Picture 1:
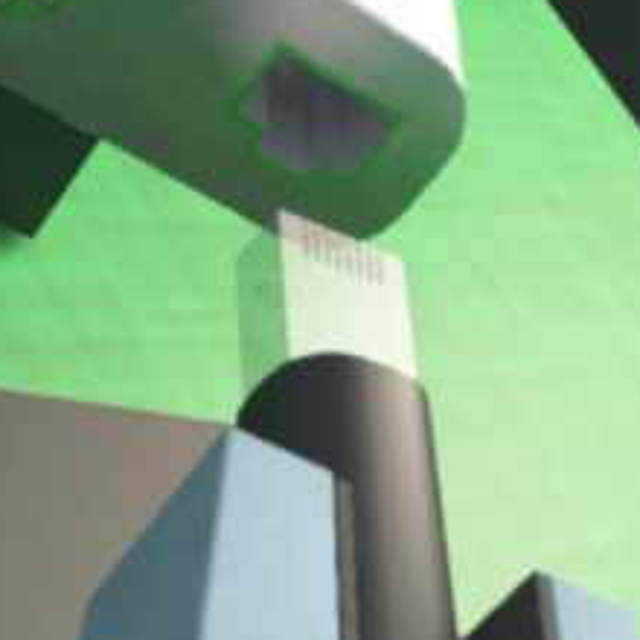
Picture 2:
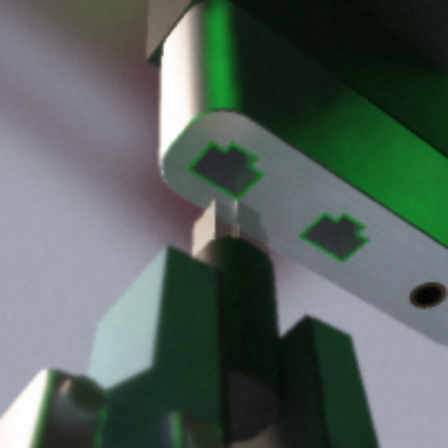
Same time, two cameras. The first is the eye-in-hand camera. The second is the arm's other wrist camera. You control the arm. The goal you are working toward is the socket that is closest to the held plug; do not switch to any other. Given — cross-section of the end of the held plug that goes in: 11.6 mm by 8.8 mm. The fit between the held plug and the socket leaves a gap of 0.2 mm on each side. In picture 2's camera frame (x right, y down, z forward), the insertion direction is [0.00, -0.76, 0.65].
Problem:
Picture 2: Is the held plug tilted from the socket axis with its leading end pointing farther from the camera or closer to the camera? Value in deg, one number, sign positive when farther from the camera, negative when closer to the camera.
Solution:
11

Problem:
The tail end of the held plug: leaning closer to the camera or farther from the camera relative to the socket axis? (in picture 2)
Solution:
Closer

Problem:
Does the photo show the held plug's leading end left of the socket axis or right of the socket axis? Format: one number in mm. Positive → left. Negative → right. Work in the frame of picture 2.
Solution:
0

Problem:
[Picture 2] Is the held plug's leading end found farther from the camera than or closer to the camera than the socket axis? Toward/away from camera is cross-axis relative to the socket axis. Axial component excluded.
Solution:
Closer

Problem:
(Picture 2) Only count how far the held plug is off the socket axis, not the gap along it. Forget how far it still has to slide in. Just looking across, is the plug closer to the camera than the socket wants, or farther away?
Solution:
closer

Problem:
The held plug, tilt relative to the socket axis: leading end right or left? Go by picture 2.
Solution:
Right

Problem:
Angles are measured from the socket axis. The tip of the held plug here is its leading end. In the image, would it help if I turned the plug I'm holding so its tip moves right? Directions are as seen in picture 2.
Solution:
No

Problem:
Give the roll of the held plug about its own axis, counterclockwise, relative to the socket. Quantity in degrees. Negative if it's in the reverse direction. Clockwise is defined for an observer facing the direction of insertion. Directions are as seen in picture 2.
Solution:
2
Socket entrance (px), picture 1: (316, 115)
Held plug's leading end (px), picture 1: (318, 257)
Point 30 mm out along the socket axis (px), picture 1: (323, 339)
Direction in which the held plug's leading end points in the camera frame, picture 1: [-0.05, -0.87, 0.49]
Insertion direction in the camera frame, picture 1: [0.00, -0.76, 0.65]
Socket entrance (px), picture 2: (225, 171)
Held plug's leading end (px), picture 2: (230, 228)
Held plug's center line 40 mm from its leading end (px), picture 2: (231, 363)
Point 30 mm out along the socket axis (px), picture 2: (231, 276)
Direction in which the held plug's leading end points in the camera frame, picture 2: [0.05, -0.62, 0.79]
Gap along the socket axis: 18 mm
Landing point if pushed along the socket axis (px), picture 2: (226, 167)
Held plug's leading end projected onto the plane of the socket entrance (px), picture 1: (313, 127)
